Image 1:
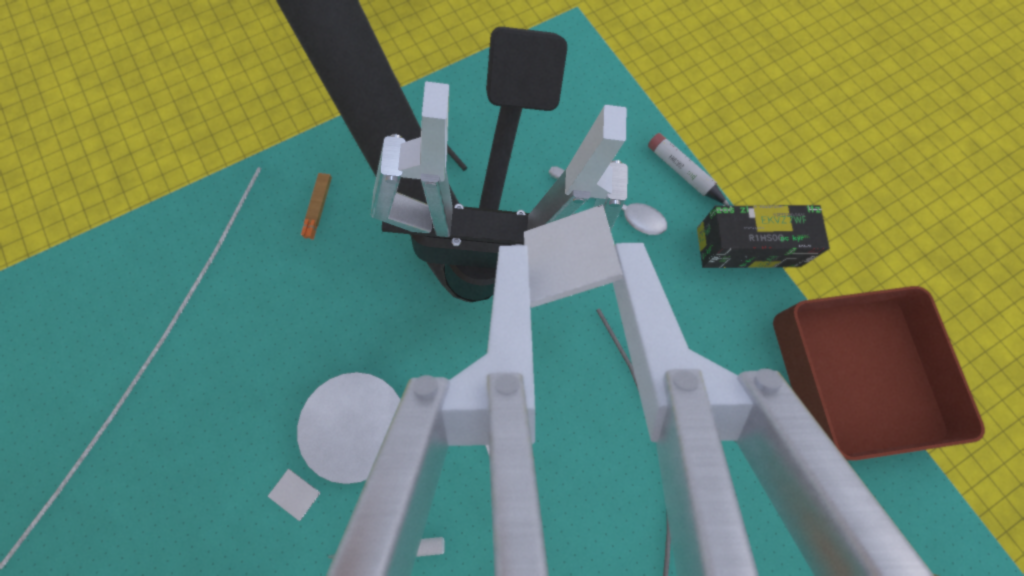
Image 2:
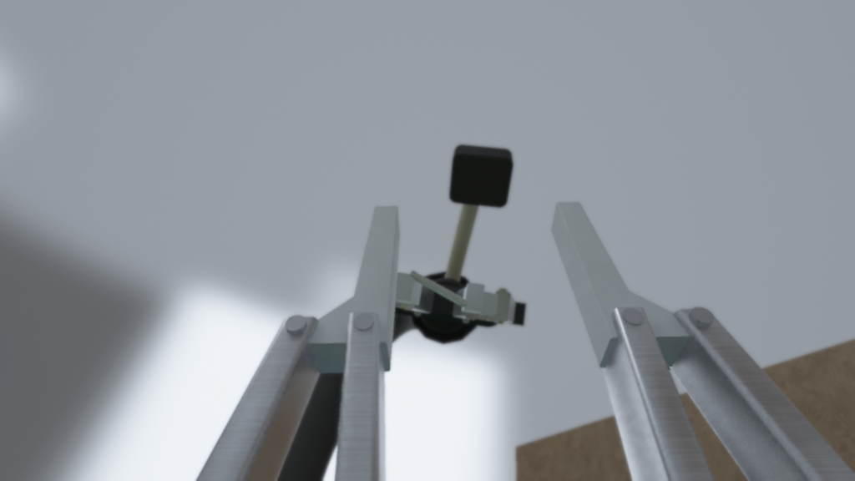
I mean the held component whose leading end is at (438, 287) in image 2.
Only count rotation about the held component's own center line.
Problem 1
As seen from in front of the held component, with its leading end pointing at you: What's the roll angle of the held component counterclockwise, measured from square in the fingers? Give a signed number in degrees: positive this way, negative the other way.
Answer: -21
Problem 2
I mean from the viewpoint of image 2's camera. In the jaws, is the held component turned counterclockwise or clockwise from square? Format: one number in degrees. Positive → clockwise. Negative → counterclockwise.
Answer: +21
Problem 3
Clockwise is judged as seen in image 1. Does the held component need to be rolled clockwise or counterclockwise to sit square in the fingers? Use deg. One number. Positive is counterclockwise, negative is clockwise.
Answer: -21
